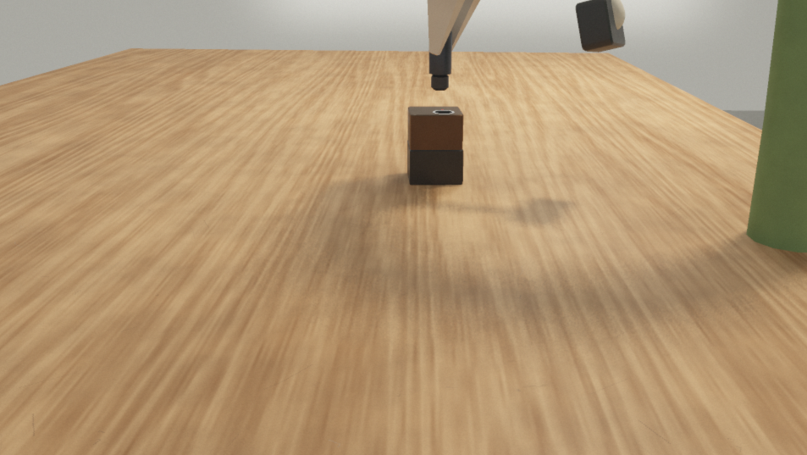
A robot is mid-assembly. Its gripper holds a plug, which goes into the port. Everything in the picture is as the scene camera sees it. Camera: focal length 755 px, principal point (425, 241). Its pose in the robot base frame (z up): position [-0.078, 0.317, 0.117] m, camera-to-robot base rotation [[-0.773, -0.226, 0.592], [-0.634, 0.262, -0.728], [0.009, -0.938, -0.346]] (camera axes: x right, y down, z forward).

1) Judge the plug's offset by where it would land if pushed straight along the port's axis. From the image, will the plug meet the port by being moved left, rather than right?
No
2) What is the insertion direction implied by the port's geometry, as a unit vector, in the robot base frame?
[0.00, 0.00, -1.00]
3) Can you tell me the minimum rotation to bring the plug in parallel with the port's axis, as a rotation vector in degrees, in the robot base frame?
[0, 0, 0]
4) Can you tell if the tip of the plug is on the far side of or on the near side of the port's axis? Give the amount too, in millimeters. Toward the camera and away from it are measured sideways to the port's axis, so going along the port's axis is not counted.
Can't tell exactly from this view: somewhere between 12.0 mm to the near side and 8.0 mm to the far side. I'd look again from closer, or from another side.
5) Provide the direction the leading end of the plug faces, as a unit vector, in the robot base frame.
[0.00, 0.00, -1.00]
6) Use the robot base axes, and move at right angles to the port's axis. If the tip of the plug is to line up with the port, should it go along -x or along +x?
-x
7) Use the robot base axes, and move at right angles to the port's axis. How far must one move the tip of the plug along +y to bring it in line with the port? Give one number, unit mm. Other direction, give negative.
-1.0
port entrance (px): (443, 112)
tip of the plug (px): (439, 89)
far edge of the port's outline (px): (443, 110)
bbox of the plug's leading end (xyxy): [433, 88, 446, 90]
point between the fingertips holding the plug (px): (440, 52)
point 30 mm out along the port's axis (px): (444, 77)
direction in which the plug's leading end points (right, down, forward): [-0.01, 0.94, 0.35]
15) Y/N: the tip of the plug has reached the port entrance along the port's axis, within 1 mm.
no
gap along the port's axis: 19.0 mm
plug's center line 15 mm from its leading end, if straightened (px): (440, 72)
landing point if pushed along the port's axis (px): (439, 111)
